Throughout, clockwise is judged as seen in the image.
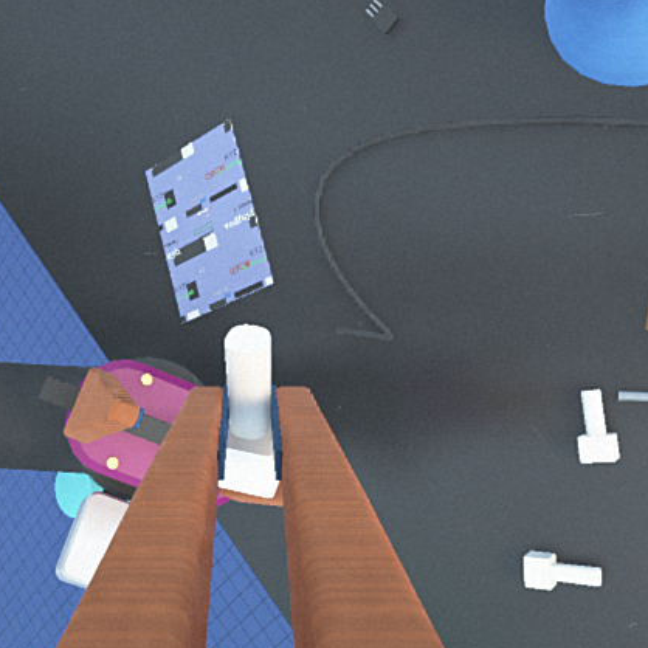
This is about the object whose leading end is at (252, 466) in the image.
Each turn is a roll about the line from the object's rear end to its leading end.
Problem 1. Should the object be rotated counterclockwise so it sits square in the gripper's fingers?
yes
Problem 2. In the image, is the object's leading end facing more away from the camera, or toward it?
away
